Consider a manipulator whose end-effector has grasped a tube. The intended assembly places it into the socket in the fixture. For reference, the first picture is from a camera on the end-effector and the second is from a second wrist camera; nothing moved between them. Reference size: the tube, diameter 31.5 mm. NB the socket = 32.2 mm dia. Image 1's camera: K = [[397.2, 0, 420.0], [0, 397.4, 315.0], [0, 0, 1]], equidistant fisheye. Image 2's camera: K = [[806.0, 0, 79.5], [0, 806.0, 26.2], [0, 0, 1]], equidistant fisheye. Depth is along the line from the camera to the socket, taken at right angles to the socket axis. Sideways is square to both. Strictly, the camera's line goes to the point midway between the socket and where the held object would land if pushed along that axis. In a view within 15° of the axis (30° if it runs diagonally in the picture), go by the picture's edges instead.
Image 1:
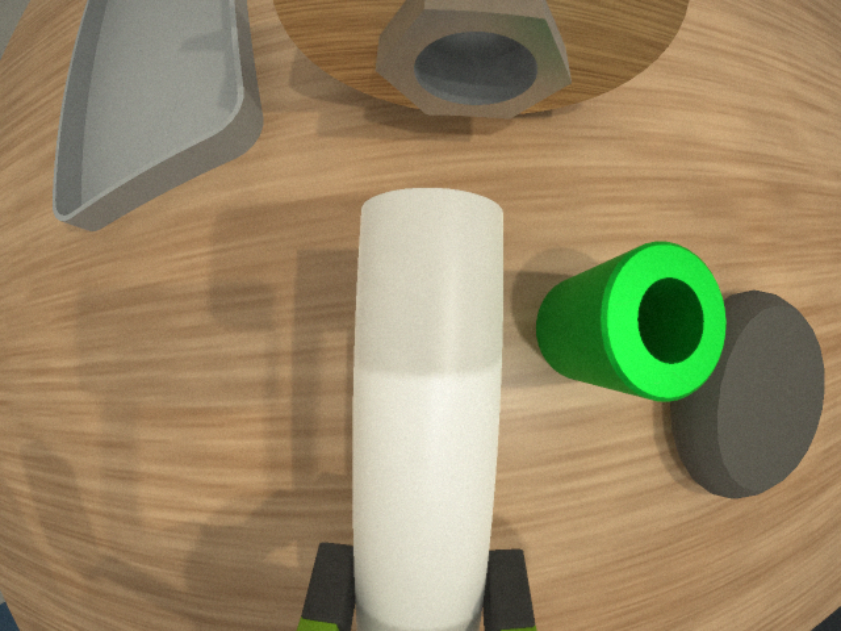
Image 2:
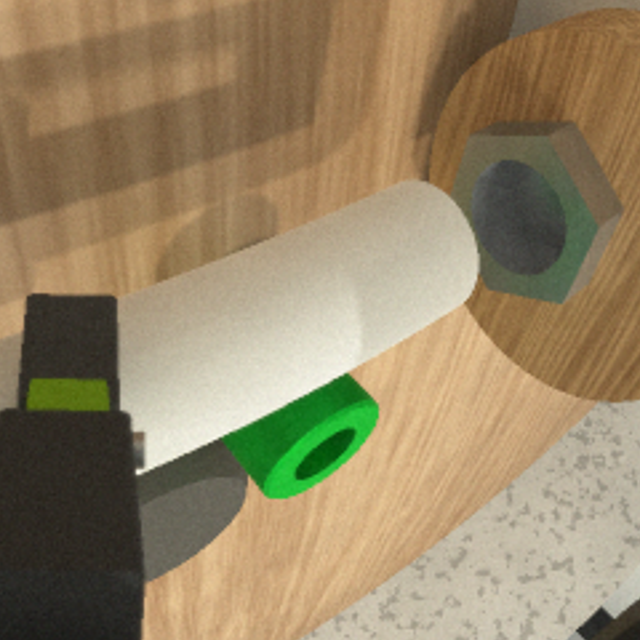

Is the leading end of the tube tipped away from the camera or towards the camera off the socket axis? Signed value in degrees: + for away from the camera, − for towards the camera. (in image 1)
0
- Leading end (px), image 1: (432, 213)
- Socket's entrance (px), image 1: (475, 72)
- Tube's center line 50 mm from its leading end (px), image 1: (425, 440)
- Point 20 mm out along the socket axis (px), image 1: (477, 135)
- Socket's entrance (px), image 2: (516, 218)
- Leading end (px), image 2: (425, 246)
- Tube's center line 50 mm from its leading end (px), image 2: (245, 335)
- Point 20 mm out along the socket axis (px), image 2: (469, 247)
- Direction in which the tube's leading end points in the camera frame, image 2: [0.90, -0.20, 0.39]
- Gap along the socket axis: 40.7 mm
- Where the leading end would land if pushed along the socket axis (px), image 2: (528, 187)
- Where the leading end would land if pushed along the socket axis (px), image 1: (435, 70)
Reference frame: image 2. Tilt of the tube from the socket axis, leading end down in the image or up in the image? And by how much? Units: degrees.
0 deg
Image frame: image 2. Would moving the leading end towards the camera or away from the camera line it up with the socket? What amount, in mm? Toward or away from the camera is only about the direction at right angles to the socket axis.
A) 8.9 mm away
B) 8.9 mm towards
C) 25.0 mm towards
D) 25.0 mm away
A
